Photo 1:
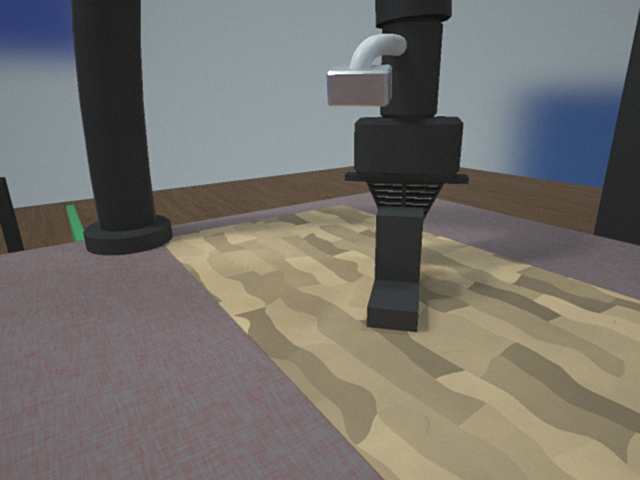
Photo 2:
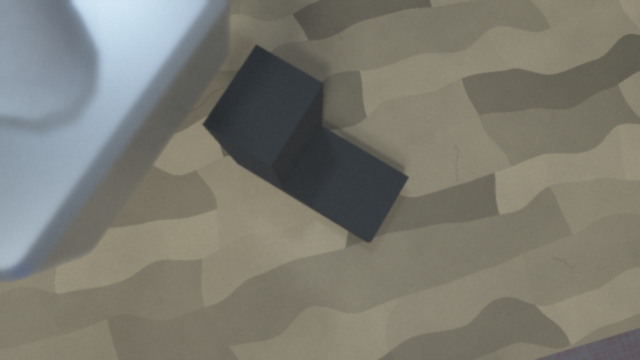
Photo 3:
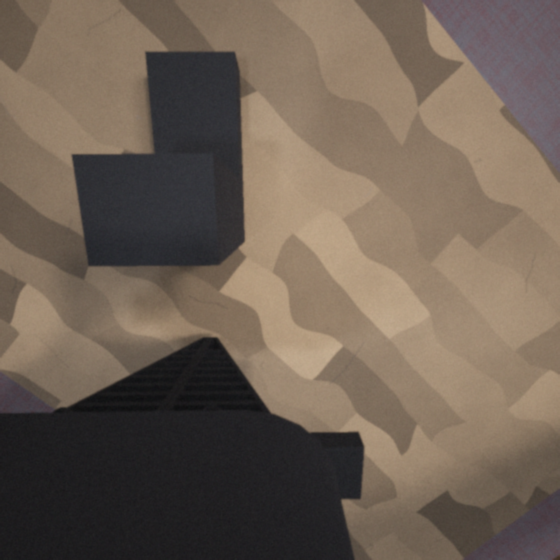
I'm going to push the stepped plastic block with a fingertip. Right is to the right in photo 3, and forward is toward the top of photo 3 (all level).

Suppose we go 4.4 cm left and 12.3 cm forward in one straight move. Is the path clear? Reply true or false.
false
